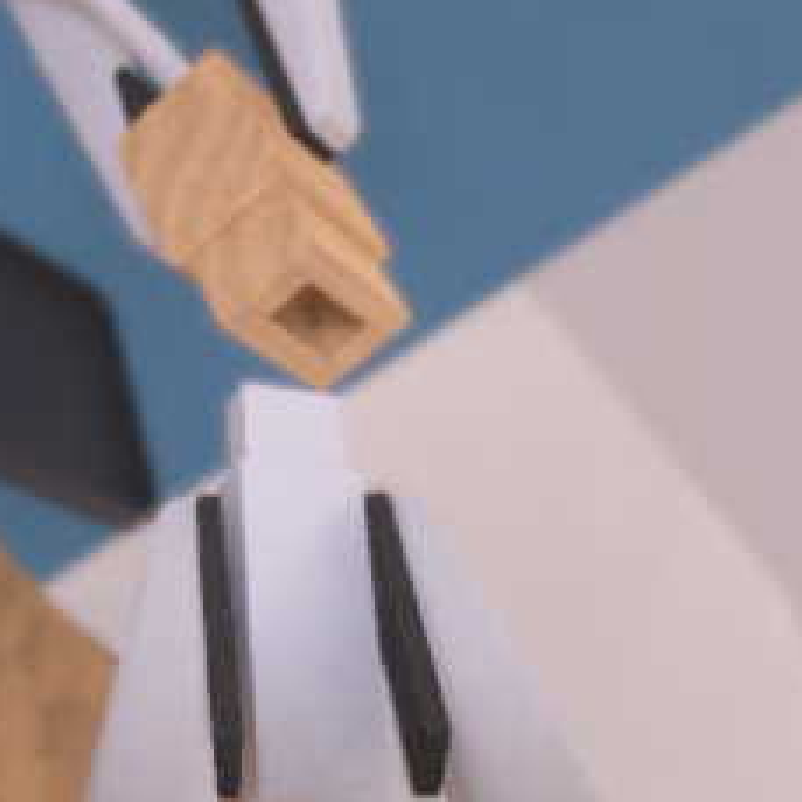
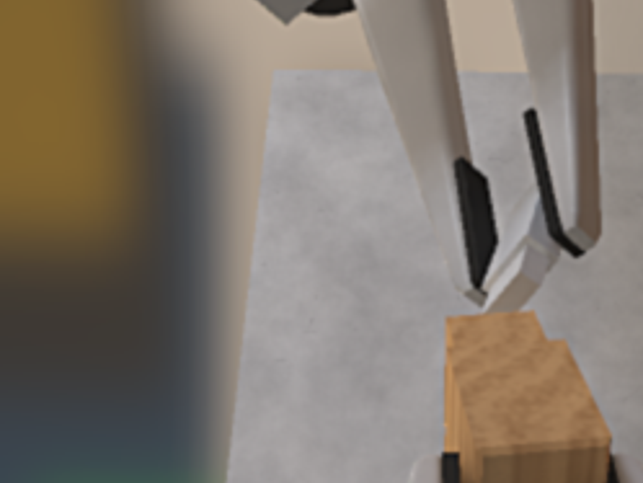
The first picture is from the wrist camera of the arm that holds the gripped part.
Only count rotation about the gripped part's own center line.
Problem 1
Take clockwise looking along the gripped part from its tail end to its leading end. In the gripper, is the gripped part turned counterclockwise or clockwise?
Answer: Clockwise
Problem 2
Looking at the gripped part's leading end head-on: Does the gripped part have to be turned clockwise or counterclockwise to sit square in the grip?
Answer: Clockwise
